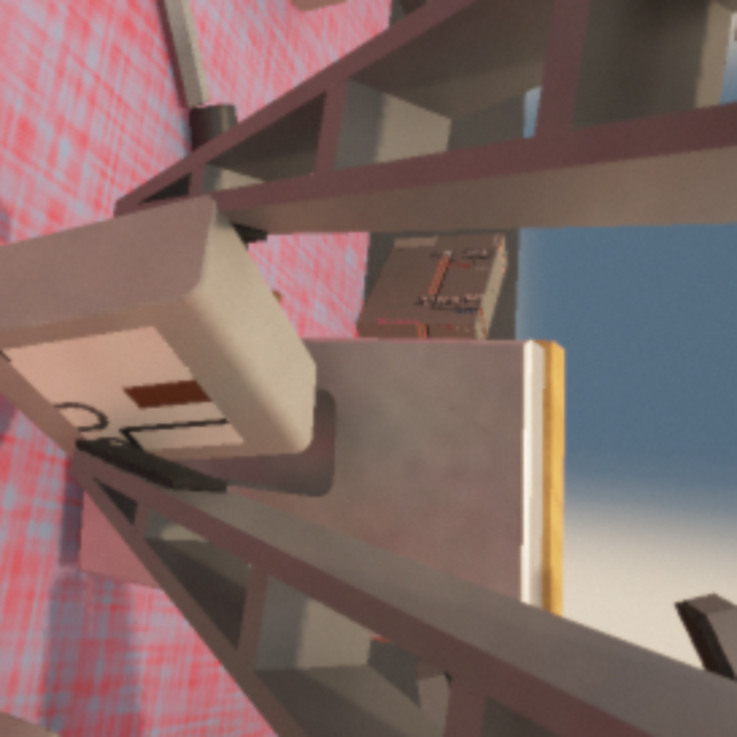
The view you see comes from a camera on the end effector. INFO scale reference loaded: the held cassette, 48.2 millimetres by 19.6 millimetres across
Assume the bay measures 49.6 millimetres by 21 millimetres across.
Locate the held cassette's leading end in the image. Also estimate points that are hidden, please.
(189, 414)

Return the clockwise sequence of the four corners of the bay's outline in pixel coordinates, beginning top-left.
(122, 377), (337, 388), (333, 499), (116, 470)

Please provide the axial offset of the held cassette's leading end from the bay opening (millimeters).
18.5

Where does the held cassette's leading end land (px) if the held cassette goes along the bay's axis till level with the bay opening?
(232, 417)

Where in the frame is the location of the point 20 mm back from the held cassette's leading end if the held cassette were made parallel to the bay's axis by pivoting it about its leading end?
(132, 411)

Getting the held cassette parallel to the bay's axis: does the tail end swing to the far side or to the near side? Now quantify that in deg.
0.7° to the near side

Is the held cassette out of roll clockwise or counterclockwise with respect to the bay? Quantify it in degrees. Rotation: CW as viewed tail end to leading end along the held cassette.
9.5° counterclockwise

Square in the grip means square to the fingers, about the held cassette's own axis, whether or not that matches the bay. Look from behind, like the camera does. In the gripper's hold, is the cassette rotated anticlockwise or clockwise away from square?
It's rotated anticlockwise by 18.0 degrees.

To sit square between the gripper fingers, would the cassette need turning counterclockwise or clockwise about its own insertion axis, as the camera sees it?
Clockwise

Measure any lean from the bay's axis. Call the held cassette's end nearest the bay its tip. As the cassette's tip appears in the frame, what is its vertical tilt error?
Tip tilted down

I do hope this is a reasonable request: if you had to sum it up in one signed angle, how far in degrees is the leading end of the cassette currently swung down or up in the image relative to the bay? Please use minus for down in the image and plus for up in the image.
-28.5°

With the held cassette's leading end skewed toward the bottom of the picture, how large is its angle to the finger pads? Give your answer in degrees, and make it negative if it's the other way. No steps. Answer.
28.4

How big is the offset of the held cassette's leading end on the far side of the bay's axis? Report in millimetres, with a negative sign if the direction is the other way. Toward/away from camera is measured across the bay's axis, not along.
-3.3

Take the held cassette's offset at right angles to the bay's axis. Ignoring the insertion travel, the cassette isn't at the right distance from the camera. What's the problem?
It's too close to the camera.
